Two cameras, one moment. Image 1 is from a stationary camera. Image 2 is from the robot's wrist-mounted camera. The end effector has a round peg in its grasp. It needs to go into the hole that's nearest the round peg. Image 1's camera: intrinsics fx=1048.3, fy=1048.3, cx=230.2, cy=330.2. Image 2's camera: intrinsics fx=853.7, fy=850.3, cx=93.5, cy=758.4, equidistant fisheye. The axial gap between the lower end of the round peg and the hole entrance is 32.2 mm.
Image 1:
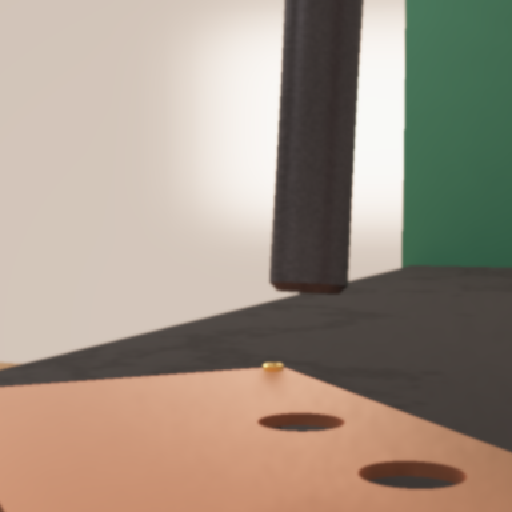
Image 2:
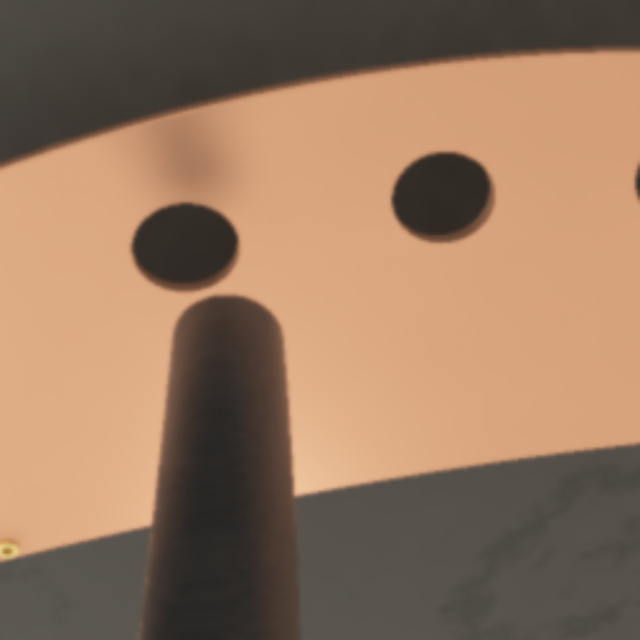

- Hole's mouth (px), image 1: (301, 421)
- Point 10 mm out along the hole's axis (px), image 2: (189, 273)
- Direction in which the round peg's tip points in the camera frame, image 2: [0.12, -0.86, 0.49]
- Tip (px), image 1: (307, 292)
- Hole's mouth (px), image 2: (185, 248)

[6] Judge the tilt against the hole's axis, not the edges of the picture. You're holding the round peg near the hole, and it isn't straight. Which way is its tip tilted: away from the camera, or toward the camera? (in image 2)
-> away

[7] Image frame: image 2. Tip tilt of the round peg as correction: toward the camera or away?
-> As correction, the tip should be tilted 5° toward the camera.
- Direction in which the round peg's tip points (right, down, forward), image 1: [-0.05, 1.00, 0.02]
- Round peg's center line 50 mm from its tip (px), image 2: (223, 538)
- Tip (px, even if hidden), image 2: (228, 335)
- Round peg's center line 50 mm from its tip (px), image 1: (319, 80)
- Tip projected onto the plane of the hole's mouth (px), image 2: (210, 245)

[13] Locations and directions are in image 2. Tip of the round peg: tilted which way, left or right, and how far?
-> 6° to the right

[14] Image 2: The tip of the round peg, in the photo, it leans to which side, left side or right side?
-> right
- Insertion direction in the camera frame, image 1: [0.01, 0.99, 0.13]
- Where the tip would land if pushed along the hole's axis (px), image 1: (307, 426)
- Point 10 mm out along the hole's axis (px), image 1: (301, 381)
